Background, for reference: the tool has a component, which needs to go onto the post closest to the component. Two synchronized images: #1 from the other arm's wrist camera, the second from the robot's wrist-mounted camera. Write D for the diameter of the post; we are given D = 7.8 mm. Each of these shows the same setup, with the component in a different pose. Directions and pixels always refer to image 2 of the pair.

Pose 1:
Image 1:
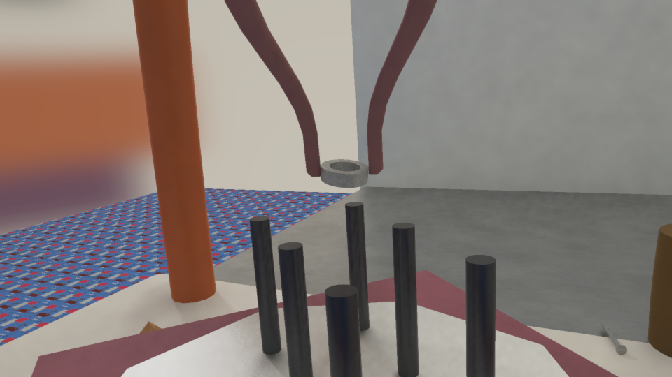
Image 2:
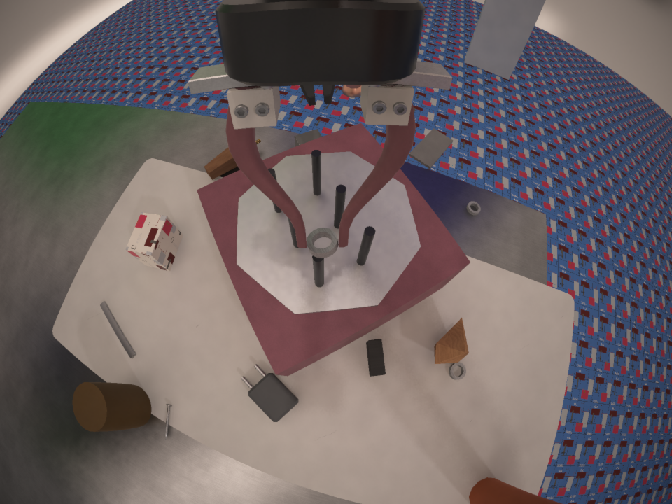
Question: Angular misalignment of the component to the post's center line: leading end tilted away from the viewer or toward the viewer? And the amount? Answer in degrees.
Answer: Toward, 9 deg
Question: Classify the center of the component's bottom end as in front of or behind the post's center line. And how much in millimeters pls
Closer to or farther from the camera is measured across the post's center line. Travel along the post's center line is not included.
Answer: Behind, 3.1 mm
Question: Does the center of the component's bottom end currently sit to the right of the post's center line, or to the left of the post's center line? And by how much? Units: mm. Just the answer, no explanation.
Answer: Right, 3.4 mm
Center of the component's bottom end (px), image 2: x=323, y=245

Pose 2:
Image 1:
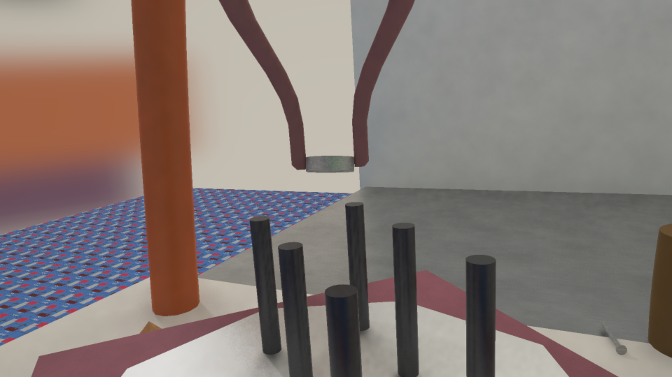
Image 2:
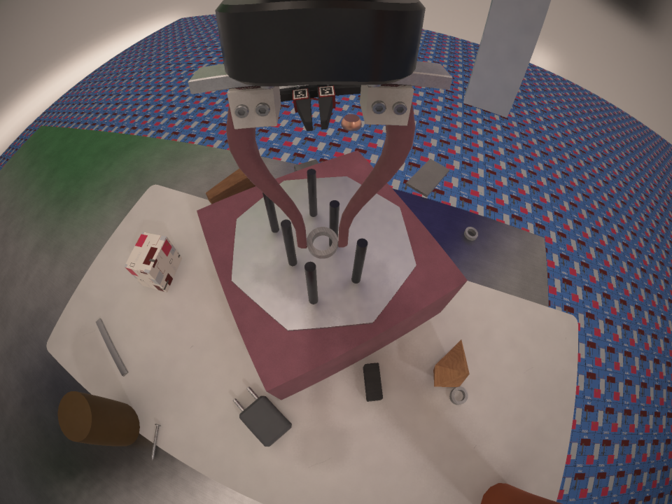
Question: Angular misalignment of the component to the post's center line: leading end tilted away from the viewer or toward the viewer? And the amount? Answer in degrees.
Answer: Away, 11 deg
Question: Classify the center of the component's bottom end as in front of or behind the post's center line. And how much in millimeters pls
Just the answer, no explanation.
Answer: Behind, 6.8 mm
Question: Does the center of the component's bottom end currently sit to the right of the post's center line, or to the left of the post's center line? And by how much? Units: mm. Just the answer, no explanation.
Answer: Right, 8.9 mm
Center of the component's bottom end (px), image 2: x=322, y=244

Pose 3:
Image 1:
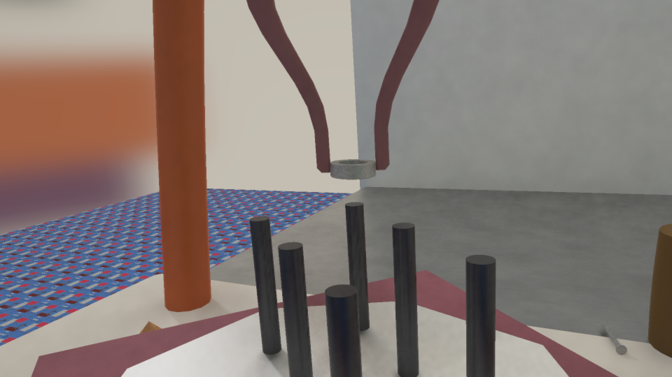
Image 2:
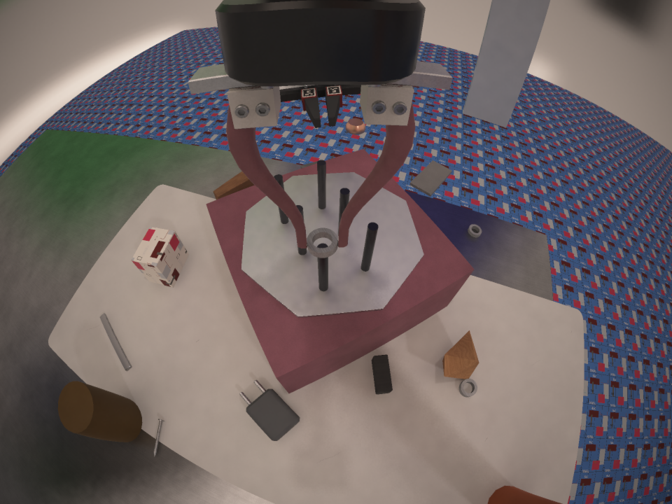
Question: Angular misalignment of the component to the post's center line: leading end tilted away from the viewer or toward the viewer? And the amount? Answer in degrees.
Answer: 0 deg
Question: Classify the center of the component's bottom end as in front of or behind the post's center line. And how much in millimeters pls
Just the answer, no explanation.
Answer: In front, 6.0 mm
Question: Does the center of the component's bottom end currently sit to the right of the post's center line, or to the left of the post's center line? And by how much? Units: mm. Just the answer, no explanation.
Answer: Right, 0.1 mm
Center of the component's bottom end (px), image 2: x=322, y=245

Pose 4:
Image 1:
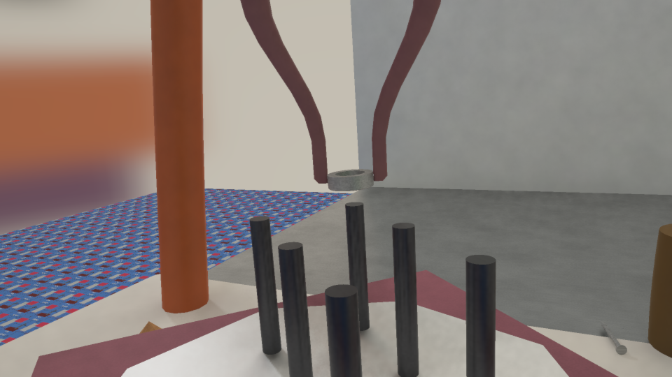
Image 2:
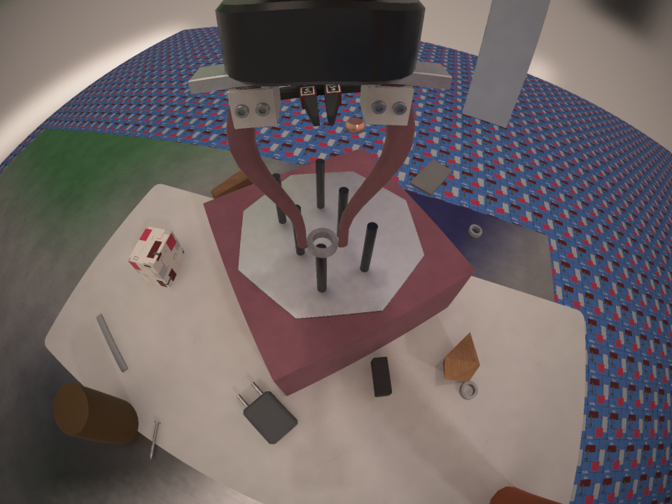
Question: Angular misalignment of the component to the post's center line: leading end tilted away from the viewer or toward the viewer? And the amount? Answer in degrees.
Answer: 0 deg
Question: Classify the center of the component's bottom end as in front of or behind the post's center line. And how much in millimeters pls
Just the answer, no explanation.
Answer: In front, 2.8 mm
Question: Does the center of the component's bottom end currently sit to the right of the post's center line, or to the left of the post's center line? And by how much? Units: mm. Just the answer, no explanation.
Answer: Right, 1.0 mm
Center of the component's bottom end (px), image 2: x=322, y=245

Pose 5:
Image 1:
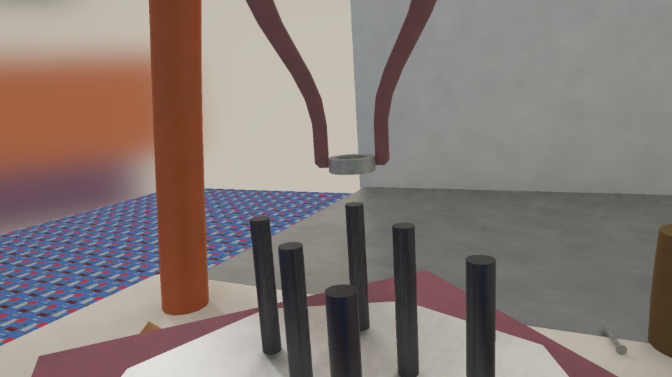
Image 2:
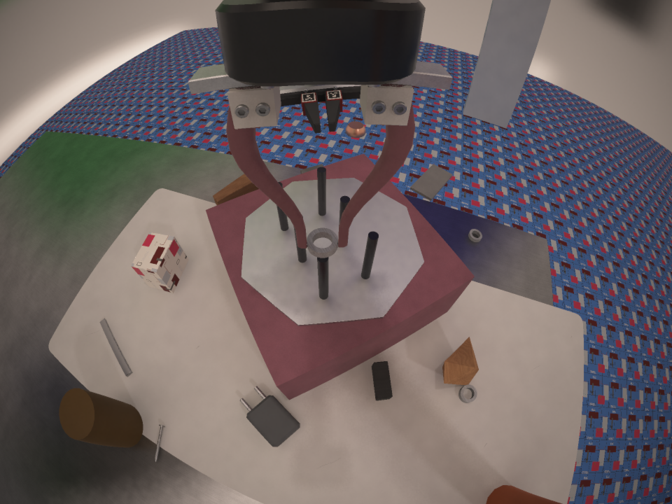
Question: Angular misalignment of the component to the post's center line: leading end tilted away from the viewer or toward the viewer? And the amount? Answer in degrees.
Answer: 0 deg
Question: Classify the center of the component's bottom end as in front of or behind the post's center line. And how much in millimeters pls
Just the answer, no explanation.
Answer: 0.0 mm
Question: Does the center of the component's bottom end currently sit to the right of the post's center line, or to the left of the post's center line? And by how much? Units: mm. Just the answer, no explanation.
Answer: 0.0 mm
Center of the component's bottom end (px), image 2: x=322, y=245
